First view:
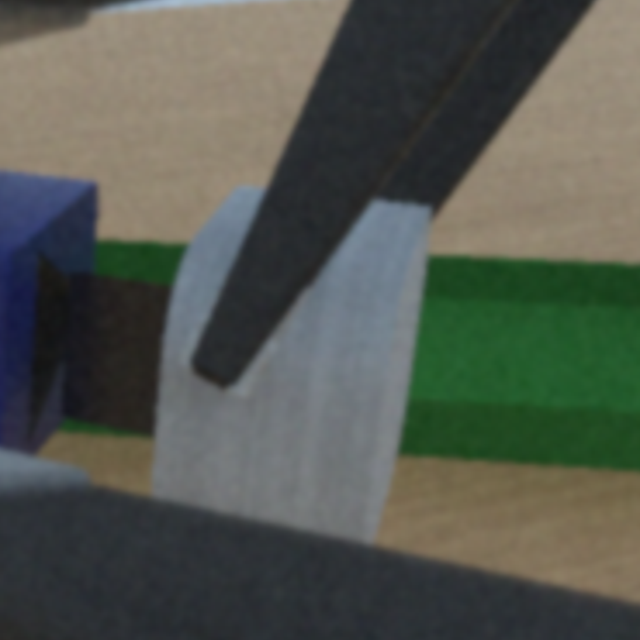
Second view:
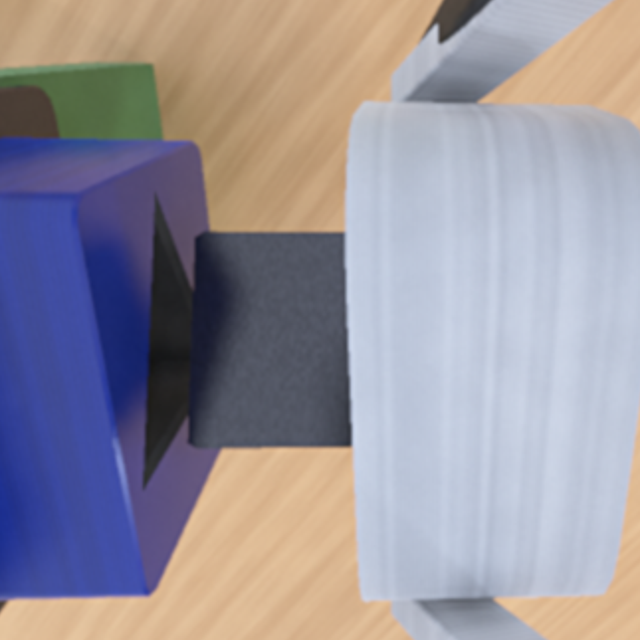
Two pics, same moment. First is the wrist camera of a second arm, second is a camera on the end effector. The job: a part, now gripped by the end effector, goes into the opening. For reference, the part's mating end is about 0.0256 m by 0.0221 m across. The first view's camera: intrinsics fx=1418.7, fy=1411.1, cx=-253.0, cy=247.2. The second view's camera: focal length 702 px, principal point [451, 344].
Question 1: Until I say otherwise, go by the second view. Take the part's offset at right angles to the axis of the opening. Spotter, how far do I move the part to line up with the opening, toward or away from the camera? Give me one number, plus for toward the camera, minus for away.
-1.0 mm
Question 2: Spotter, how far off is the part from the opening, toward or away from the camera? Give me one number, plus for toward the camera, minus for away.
+1.0 mm
